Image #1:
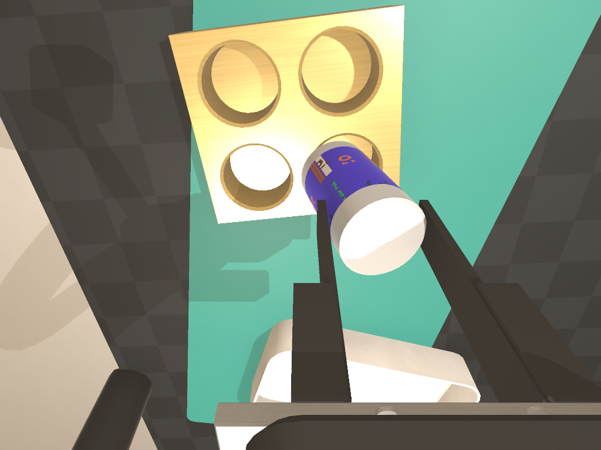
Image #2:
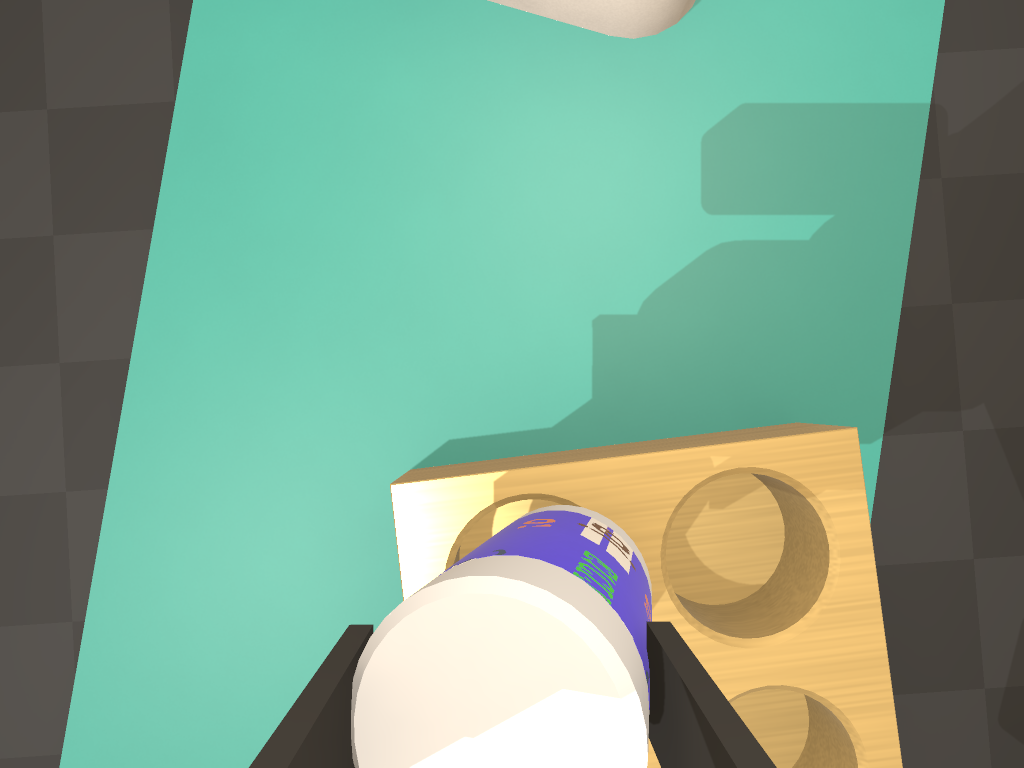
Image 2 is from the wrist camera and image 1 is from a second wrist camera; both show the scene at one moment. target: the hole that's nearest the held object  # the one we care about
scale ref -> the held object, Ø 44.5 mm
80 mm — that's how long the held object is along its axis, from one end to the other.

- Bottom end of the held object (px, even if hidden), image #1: (333, 172)
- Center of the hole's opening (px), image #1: (345, 169)
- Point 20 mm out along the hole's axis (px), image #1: (349, 181)
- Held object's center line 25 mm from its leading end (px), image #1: (346, 189)
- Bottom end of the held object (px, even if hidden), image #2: (566, 588)
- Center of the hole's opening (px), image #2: (534, 584)
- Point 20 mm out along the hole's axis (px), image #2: (537, 608)
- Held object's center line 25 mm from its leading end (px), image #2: (550, 617)
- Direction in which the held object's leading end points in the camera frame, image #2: [0.23, 0.05, 0.97]
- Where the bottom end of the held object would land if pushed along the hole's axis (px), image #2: (564, 583)
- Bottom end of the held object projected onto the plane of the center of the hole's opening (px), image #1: (333, 169)

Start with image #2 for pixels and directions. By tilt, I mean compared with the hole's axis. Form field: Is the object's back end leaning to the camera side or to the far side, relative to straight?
The back end leans 5° to the camera side.

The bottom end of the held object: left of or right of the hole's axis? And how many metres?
0.008 m right

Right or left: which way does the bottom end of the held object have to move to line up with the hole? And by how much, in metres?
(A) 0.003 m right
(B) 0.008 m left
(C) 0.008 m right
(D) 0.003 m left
B

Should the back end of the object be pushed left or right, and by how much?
Right, 13°

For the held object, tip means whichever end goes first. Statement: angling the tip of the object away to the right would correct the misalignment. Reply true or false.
false
